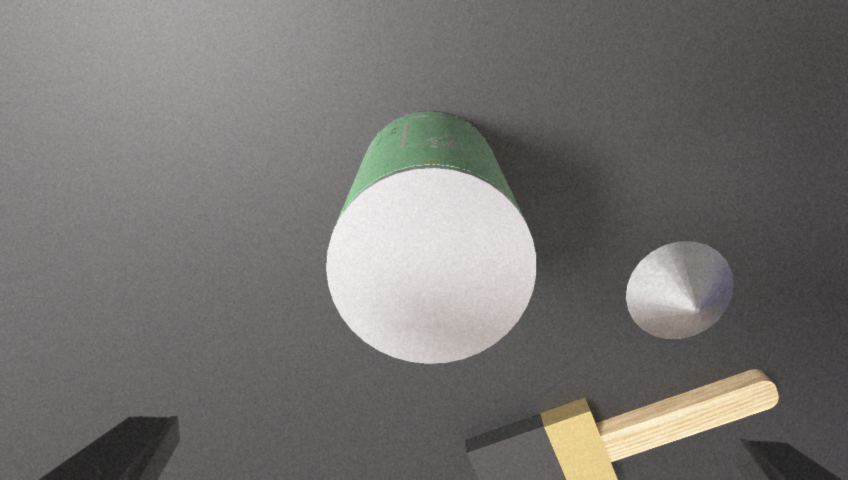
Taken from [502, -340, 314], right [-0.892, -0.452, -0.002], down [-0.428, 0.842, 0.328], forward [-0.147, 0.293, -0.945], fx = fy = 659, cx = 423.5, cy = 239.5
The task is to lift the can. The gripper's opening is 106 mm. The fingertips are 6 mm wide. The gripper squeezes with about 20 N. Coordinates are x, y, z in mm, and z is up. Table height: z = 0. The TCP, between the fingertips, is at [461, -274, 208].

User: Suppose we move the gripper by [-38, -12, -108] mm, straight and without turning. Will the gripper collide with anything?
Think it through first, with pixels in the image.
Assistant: Path of the gripper's tip: [458, 438] to [555, 264]
Height above the table: 208 mm to 100 mm
After 93 mm, a finger hits the can at [376, 285].
Answer: Yes.

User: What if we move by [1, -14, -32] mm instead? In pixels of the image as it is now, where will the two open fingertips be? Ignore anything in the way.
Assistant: [245, 295] and [706, 314]
